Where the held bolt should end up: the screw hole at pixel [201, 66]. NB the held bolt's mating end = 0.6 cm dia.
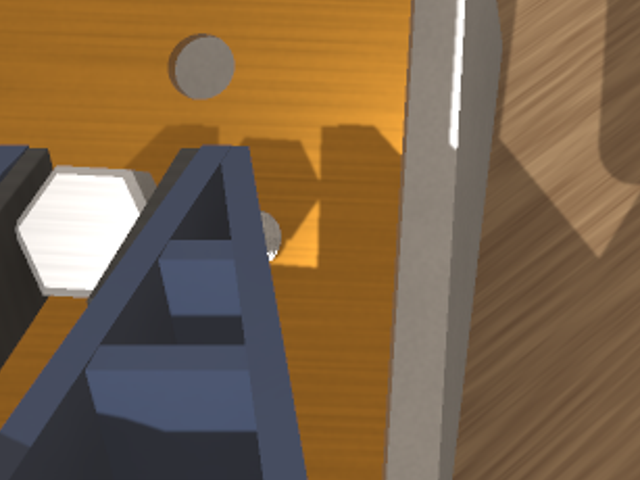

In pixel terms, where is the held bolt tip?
(253, 237)
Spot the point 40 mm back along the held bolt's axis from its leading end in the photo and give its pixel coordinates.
(99, 232)
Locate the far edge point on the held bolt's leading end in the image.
(225, 231)
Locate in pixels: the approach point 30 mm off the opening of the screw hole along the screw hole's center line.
(85, 20)
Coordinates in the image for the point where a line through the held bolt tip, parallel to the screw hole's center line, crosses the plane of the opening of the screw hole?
(258, 238)
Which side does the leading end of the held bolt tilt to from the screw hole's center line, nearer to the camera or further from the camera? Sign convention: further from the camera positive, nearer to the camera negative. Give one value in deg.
0
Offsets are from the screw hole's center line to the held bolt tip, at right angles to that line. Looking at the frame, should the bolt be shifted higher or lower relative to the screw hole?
Higher
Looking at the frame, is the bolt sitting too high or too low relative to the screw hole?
Too low
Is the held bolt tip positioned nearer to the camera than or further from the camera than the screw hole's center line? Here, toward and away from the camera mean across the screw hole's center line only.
nearer
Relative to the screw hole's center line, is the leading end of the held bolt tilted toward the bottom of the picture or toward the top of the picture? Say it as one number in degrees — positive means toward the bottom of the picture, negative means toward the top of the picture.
0
